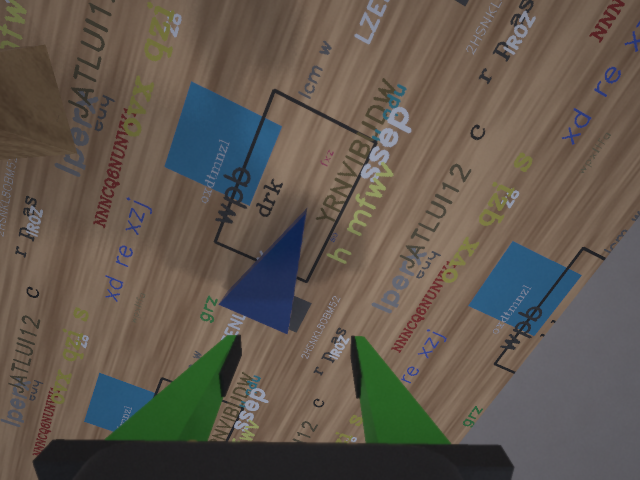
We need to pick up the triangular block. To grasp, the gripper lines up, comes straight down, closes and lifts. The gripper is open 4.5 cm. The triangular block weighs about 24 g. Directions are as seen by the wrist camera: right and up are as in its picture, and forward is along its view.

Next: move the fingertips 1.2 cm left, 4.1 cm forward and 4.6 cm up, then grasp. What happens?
It's held firmly, and lifts cleanly.
